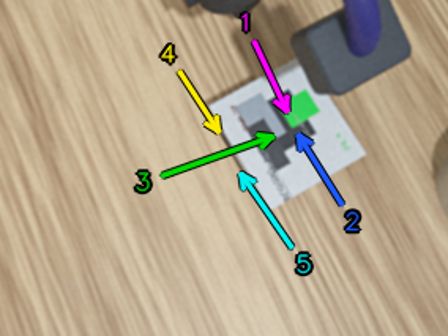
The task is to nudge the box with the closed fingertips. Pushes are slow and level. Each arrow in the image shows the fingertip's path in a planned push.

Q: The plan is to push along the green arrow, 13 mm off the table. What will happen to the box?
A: It slides along with almost no turn.
